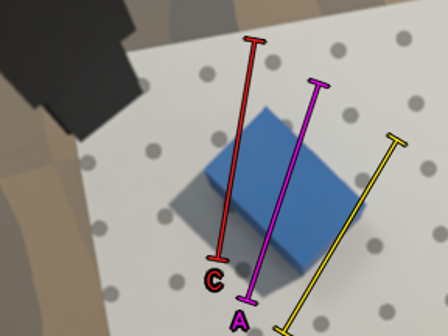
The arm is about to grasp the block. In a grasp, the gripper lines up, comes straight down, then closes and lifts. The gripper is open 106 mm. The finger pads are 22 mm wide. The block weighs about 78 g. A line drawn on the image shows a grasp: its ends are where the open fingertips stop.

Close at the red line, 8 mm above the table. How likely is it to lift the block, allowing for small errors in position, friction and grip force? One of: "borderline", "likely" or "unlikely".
unlikely
